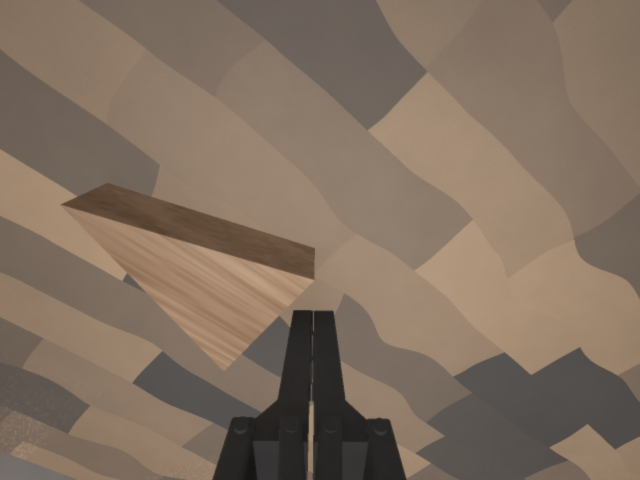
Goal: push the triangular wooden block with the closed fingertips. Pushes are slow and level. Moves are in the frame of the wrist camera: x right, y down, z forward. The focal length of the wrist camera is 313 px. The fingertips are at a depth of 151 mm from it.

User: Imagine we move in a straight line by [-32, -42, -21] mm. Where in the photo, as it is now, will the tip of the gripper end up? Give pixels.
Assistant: [234, 240]

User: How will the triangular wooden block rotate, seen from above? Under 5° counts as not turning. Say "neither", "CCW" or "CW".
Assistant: CCW

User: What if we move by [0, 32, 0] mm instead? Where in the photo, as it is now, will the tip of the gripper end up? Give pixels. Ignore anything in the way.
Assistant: [313, 394]

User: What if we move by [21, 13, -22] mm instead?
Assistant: [362, 373]

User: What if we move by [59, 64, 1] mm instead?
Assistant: [434, 458]
